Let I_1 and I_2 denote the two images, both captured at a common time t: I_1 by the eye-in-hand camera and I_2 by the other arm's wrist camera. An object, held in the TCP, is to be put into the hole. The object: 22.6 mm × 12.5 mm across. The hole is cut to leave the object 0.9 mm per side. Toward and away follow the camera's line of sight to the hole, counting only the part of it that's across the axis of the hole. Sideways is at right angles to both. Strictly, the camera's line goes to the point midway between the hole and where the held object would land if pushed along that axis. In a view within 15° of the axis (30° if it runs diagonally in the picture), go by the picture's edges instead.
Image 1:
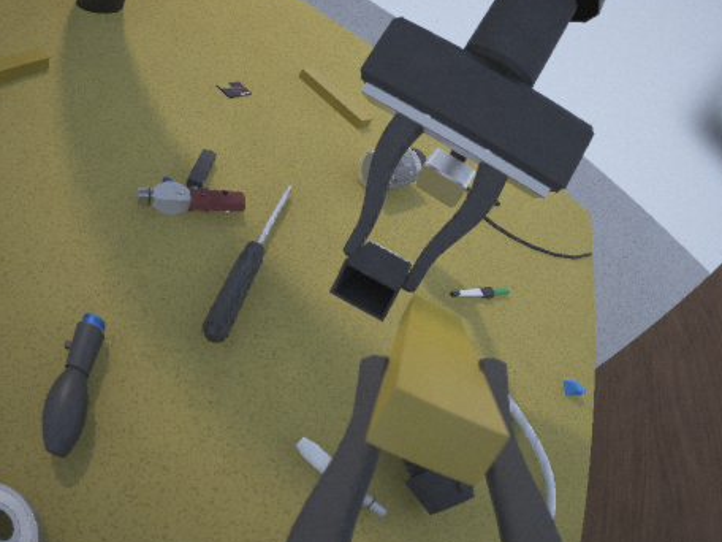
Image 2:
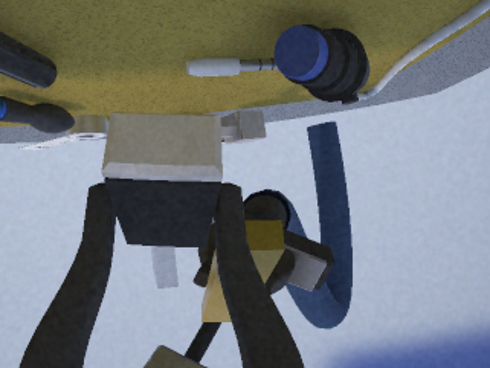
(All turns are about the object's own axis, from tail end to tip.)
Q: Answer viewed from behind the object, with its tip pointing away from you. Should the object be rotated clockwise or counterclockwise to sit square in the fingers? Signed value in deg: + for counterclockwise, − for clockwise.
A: 26

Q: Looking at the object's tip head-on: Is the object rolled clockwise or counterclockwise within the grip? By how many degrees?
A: Counterclockwise, 26°
